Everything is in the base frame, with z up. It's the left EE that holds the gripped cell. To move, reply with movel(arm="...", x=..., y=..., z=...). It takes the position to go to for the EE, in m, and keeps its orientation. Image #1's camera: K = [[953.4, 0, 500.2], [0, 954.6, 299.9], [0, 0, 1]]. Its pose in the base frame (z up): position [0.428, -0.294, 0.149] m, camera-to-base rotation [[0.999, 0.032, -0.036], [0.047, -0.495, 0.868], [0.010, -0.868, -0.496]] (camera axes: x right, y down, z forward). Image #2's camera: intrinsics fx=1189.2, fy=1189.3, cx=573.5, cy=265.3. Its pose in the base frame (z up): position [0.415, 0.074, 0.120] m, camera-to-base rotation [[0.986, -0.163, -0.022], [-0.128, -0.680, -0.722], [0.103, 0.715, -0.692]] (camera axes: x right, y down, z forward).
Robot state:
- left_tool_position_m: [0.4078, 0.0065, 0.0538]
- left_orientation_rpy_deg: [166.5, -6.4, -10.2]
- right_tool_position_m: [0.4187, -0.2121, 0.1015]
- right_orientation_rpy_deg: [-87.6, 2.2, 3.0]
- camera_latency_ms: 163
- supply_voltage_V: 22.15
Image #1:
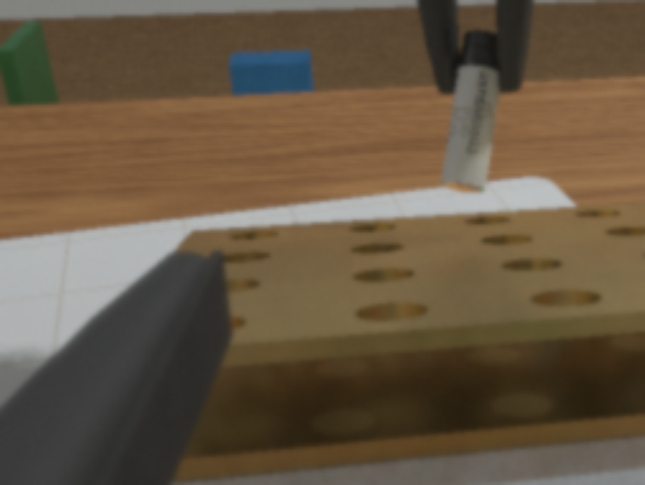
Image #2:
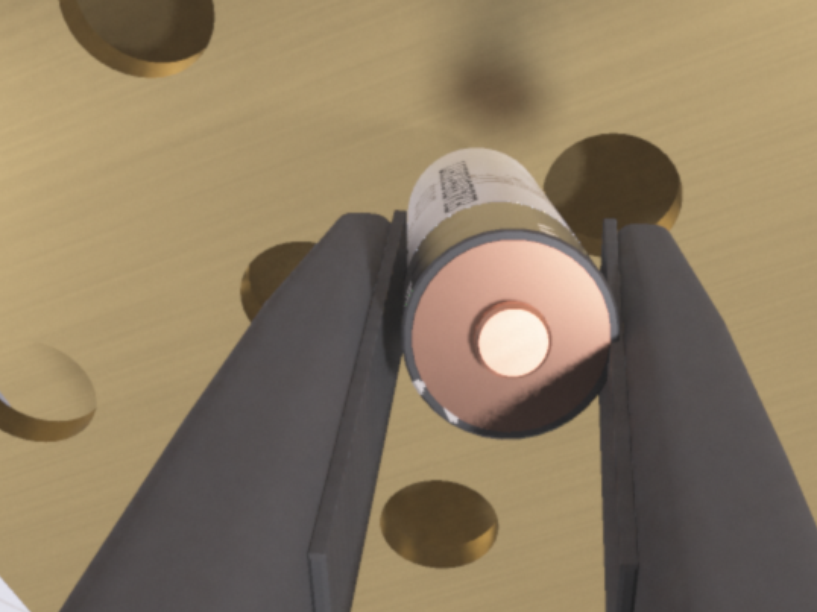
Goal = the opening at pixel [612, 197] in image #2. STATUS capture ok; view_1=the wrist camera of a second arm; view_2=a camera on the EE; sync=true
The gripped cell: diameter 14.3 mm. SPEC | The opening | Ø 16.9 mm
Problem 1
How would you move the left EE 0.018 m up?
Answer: movel(arm="left", x=0.4078, y=0.0065, z=0.0718)
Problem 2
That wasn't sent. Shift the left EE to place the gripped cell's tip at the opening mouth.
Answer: movel(arm="left", x=0.4226, y=-0.0054, z=0.0419)
